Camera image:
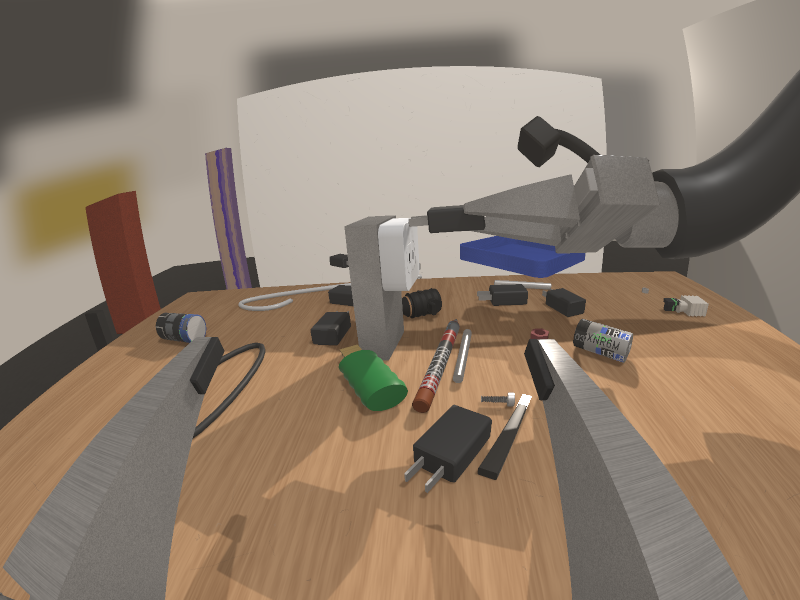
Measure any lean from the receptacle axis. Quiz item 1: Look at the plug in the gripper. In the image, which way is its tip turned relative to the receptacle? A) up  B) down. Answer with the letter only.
B

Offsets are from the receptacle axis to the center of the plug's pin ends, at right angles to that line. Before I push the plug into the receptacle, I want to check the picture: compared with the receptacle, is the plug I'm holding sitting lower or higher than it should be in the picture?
higher
